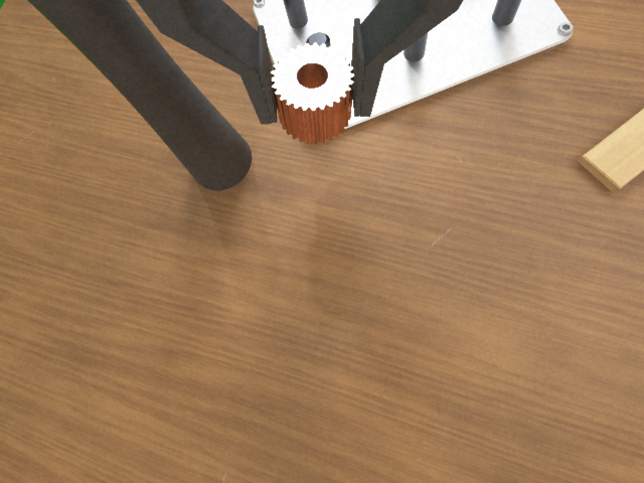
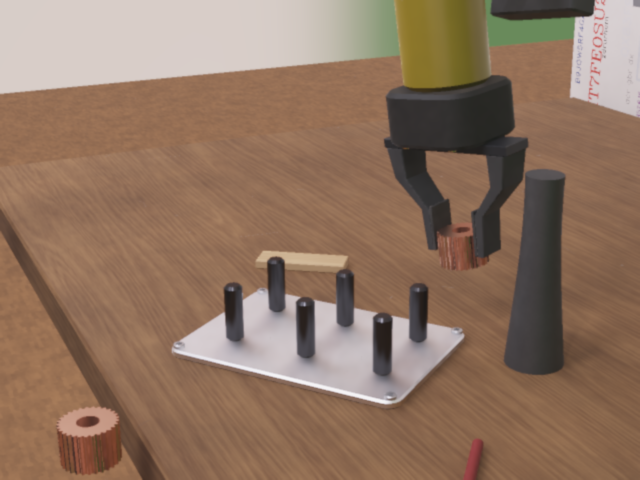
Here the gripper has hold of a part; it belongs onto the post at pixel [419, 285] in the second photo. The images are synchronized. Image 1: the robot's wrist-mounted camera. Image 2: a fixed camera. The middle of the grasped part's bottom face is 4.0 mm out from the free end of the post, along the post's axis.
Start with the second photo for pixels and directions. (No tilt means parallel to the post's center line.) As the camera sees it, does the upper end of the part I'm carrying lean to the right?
No
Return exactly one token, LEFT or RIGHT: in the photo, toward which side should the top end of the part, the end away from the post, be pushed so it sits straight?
RIGHT
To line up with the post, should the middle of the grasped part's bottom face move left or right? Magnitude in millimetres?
27 mm left
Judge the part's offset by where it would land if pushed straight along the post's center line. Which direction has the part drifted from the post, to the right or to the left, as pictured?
It has drifted to the right.
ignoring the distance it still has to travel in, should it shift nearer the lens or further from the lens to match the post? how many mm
nearer the lens, 29 mm
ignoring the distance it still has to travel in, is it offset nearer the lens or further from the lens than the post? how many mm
further from the lens, 29 mm
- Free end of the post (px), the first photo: [317, 39]
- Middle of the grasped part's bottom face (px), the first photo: [315, 112]
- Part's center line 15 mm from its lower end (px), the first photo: [313, 86]
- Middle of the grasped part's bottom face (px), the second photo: [464, 262]
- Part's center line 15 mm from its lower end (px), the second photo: [462, 238]
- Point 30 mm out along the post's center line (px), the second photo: [420, 237]
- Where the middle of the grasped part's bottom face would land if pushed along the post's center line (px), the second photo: [464, 268]
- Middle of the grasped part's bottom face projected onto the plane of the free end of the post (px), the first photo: [316, 118]
